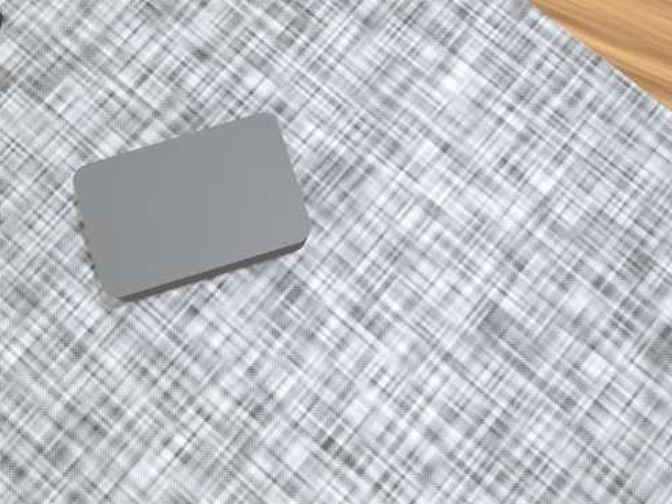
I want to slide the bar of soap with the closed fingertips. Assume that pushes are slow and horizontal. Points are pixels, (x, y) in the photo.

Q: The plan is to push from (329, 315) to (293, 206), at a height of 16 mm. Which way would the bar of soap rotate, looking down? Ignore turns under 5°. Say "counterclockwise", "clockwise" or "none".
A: counterclockwise

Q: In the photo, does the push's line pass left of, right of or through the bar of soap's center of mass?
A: Right of it

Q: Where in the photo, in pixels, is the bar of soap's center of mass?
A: (194, 209)

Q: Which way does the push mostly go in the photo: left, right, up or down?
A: up
